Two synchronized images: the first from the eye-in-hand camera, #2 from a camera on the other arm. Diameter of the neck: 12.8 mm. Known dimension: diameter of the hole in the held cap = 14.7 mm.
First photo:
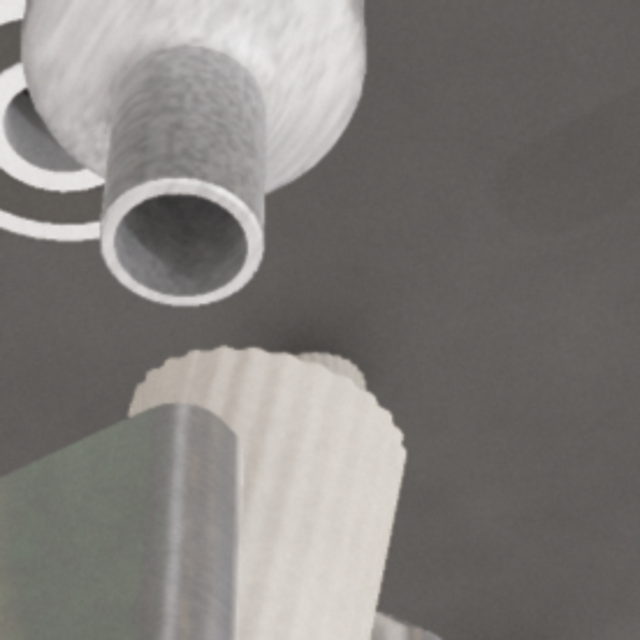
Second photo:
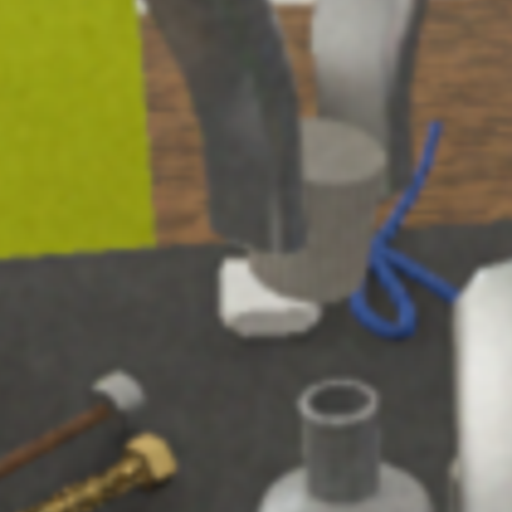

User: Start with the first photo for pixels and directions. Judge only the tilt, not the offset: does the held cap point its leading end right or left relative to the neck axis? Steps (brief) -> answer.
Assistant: Leading end at (267, 436)
10 mm back along its center line: (237, 559)
If it were straight, that would be at (265, 551)
The difference has a component of 26.4 px left
At about 15.05 px/mm, that's 26.4 / 15.05 = 1.8 mm
Its rear end leans asin(1.8 / 10) = 10° that way, so its leading end points right
So: right

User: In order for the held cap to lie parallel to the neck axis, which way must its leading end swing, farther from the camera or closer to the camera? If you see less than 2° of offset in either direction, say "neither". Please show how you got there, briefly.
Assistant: Leading end at (267, 436)
10 mm back along its center line: (237, 559)
If it were straight, that would be at (265, 551)
The difference has a component of 12.3 px farther from the camera
At about 9.19 px/mm, that's 12.3 / 9.19 = 1.3 mm
Its rear end leans asin(1.3 / 10) = 7° that way, so its leading end points closer to the camera
So: farther

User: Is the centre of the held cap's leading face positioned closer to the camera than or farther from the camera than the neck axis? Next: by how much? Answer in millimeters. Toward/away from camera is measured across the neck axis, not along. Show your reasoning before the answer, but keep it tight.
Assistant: The first photo: leading end at (267, 436), neck at (180, 246)
The second photo: leading end at (306, 267), neck at (338, 400)
Let g be the gap along the axis, d the offset away from the first photo's camera, and s the offset to the right in the first photo
s ≈ 7.0 mm
In the first photo it looks 12.2 mm out along the axis: 0.67 g + 0.74 d - 0.03 s = 12.2
In the second photo it looks -4.1 mm across the axis (right is positive): 0.98 d - 0.21 s = -4.1
Solving: g = 21.5 mm, d = -2.7 mm
So: closer, 2.7 mm

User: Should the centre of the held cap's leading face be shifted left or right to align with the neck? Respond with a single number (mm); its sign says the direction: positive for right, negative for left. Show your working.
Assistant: Leading end at (267, 436), neck at (180, 246)
Gap along the axis ≈ 21.5 mm
Pushed straight on, it lands at (272, 224)
Its miss has a component of 90.4 px right
Scale that way ≈ 12.95 px/mm
Offset = 90.4 / 12.95 = 7.0 mm
So: -7.0
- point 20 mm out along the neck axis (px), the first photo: (168, 441)
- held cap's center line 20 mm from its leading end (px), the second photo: (321, 163)
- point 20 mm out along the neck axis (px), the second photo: (333, 292)
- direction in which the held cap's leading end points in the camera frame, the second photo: [-0.11, 0.84, 0.53]
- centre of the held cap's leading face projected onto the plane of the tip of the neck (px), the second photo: (313, 381)

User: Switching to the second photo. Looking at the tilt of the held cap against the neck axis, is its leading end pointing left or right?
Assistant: left

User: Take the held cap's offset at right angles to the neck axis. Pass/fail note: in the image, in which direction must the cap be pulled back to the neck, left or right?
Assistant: Right

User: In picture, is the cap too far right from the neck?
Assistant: No

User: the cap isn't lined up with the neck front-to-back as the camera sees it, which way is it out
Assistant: back, away from the camera

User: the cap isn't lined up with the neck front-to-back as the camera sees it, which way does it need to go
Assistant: forward, toward the camera
